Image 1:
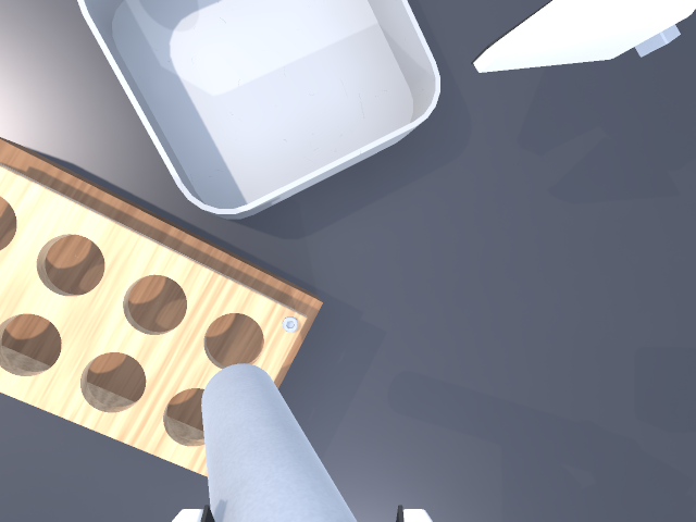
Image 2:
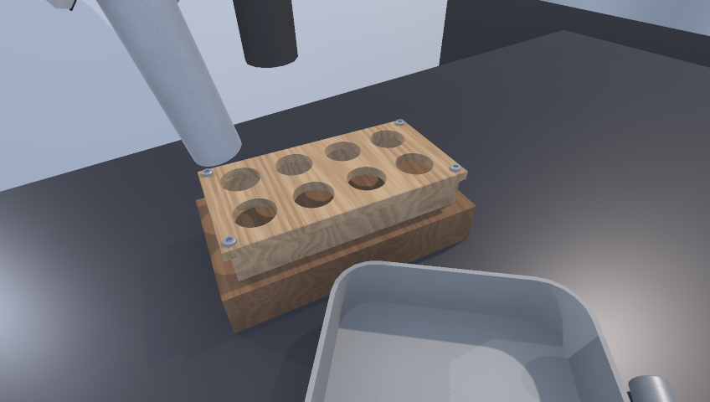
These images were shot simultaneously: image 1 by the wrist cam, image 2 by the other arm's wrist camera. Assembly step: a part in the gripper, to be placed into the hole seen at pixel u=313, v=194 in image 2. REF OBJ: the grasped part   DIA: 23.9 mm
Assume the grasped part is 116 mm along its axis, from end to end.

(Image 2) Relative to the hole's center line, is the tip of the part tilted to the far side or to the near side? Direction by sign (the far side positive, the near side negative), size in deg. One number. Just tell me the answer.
6
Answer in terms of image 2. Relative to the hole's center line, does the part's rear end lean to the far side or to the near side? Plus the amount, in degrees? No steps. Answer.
6° to the near side
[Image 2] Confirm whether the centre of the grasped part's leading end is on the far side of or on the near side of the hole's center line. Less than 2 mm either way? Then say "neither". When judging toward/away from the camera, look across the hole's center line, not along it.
neither
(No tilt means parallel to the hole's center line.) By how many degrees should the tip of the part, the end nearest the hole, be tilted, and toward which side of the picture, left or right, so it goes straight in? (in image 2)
9° to the left
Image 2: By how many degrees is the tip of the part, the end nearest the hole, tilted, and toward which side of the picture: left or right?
9° to the right
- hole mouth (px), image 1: [155, 305]
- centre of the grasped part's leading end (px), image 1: [239, 399]
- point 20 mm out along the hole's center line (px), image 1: [140, 312]
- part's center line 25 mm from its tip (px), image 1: [250, 431]
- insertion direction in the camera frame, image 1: [-0.17, -0.04, 0.99]
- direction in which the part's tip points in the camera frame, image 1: [-0.35, -0.05, 0.94]
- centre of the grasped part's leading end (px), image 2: [217, 149]
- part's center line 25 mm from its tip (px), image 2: [194, 106]
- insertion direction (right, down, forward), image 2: [0.01, 0.77, 0.64]
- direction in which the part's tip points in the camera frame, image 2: [0.14, 0.66, 0.74]
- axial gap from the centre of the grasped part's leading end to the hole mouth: 39 mm
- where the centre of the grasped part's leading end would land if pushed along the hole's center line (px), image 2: [235, 210]
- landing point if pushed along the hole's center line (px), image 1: [247, 366]
